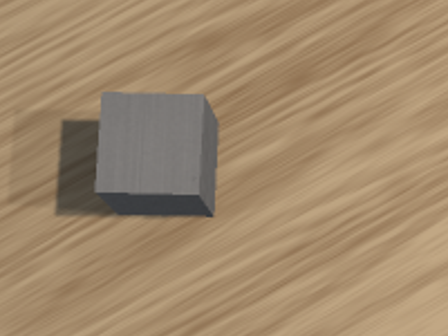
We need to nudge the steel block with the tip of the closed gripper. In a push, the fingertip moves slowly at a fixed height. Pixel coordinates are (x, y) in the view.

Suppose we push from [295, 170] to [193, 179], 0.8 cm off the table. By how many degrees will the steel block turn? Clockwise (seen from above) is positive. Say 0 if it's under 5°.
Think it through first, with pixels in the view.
In the view, it goes mostly left.
The center of mass is at [159, 156].
The push's line passes below the center of mass.
Pushing left, below the center of mass, turns it clockwise.
Answer: 15
